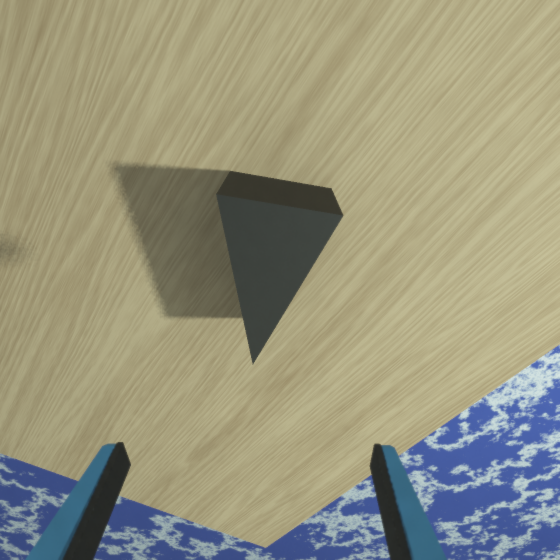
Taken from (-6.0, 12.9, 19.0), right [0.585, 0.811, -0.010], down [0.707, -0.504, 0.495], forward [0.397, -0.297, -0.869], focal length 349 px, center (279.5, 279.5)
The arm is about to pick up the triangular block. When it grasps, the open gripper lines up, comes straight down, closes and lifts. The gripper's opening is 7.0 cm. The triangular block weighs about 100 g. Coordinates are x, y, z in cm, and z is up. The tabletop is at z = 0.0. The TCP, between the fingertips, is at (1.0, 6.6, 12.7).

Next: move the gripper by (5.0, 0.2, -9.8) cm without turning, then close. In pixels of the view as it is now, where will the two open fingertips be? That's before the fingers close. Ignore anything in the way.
(259, 339) and (378, 340)

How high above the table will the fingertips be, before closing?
2.9 cm

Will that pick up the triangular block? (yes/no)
no

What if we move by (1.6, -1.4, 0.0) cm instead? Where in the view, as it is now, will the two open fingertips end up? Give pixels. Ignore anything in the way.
(135, 494) and (355, 496)

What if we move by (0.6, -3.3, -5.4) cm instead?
(134, 374) and (287, 375)
